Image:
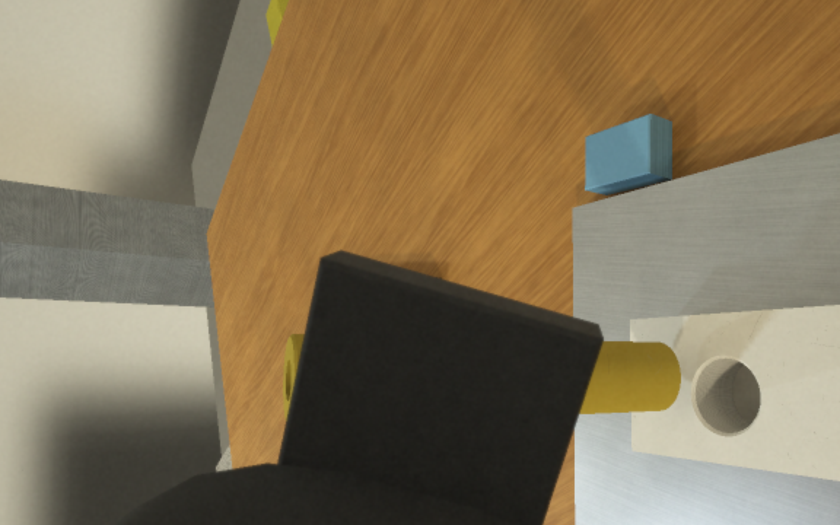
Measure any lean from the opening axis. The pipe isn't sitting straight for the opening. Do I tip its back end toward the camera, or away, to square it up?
Toward
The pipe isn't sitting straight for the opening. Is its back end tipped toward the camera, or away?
Away
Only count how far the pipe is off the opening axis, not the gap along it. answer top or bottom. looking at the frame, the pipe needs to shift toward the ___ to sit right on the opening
bottom
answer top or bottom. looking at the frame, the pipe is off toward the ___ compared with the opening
top
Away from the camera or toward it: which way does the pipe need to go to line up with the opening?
toward
